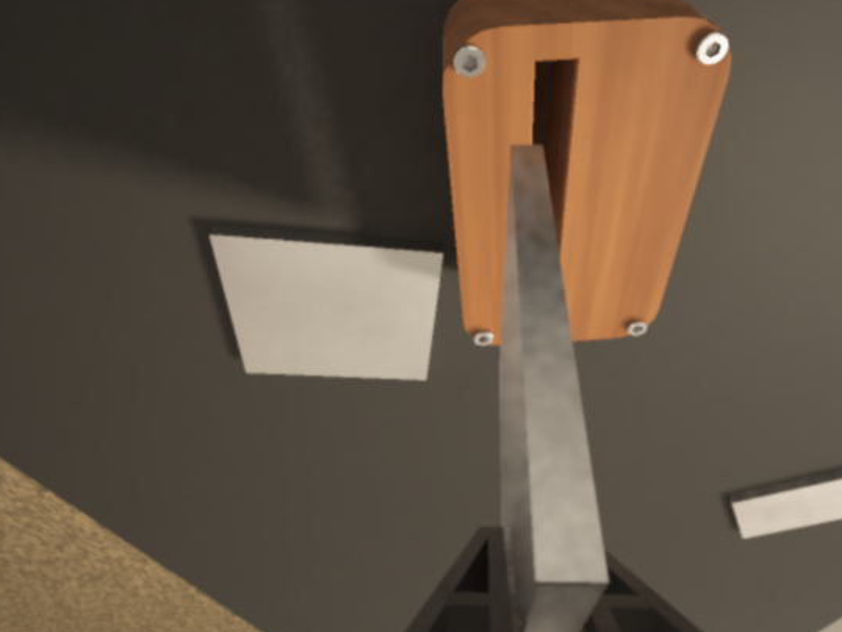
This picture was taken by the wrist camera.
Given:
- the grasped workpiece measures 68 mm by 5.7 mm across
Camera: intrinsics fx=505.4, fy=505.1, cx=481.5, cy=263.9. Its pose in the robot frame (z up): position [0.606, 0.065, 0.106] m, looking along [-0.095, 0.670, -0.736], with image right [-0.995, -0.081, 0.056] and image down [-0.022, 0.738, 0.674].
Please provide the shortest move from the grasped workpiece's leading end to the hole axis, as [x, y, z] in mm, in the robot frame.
[-7.8, -7.9, 0.0]

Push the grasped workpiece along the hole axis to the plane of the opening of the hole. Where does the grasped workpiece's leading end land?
[509, 236]

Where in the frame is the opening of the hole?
[546, 210]

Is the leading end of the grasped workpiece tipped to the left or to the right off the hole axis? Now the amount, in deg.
right, 3.9°

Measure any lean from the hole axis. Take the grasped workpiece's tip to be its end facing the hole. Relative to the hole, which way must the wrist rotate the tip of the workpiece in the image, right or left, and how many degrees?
Left, 3.9 degrees

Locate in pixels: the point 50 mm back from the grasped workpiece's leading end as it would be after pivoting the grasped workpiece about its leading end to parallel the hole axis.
[551, 517]

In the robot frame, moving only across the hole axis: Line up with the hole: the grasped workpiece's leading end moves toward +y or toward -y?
-y

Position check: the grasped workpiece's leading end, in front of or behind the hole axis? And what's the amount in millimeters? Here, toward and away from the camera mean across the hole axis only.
behind, 5.3 mm

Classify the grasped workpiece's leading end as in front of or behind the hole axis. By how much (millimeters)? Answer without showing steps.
behind, 5.3 mm

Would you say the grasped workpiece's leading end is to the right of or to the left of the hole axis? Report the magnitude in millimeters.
left, 9.7 mm

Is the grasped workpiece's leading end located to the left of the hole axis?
yes

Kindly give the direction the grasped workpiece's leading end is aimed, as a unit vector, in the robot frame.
[-0.07, -0.01, -1.00]

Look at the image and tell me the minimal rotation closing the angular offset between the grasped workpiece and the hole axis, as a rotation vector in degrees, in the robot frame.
[1, -4, 0]

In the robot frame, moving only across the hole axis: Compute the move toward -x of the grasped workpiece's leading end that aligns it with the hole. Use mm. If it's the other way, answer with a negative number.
7.8

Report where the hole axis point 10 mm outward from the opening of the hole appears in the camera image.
[552, 238]

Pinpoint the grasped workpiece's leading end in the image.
[516, 281]

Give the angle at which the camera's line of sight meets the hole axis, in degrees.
37.8°

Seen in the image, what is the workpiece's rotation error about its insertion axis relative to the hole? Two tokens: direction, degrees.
clockwise 2.3

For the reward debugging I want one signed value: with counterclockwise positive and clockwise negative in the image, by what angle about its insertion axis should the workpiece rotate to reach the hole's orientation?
2.3°

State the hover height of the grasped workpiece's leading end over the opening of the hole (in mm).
15.9 mm
